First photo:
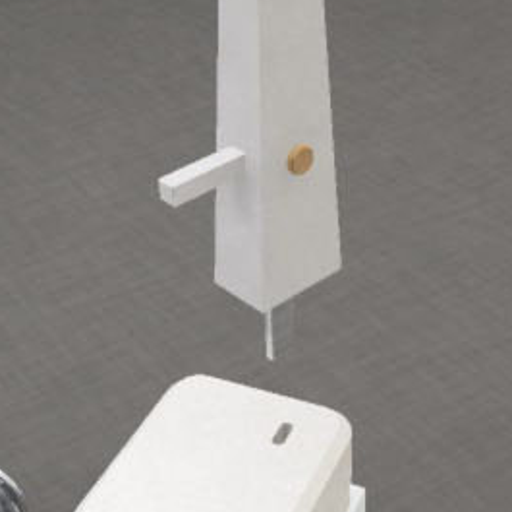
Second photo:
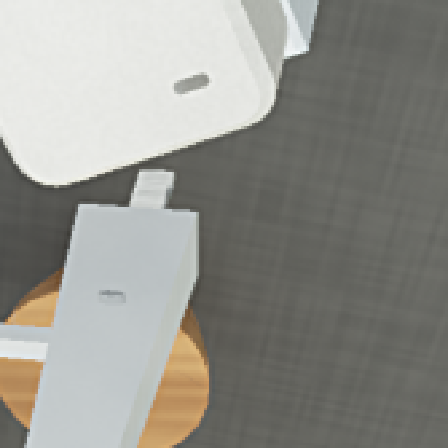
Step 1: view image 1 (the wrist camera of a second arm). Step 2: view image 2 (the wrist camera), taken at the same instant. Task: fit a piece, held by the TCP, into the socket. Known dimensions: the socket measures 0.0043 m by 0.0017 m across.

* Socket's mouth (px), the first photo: (282,433)
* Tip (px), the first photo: (280,351)
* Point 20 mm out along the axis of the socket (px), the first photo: (278,306)
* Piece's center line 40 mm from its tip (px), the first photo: (271,28)
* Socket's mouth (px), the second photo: (191,84)
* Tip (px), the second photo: (157,175)
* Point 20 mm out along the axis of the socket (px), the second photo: (160,192)
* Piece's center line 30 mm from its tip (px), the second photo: (102,365)
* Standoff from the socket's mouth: 14.9 mm
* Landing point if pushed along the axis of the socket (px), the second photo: (180,95)
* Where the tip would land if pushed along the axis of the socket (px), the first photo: (283,444)
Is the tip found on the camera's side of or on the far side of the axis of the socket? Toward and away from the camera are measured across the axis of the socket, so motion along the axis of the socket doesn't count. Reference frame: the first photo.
Camera's side
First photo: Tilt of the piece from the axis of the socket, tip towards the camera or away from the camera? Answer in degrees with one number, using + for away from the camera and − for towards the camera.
1
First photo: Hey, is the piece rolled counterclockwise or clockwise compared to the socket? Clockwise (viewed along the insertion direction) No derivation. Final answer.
Clockwise
